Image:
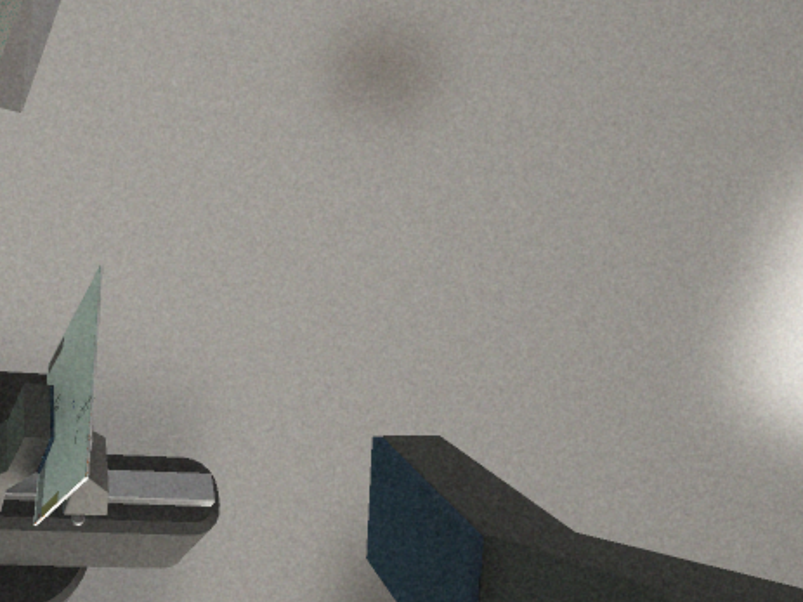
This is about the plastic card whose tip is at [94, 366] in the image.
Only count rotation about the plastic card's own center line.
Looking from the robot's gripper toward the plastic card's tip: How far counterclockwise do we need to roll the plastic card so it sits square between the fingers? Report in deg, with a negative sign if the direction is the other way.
-5
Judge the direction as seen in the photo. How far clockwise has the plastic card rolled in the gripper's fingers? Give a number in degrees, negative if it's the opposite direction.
5
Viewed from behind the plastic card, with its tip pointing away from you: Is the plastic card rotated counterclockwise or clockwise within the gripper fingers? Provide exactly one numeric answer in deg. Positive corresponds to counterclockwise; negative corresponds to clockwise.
5
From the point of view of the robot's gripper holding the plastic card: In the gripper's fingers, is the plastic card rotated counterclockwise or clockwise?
counterclockwise
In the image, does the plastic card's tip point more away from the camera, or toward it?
toward
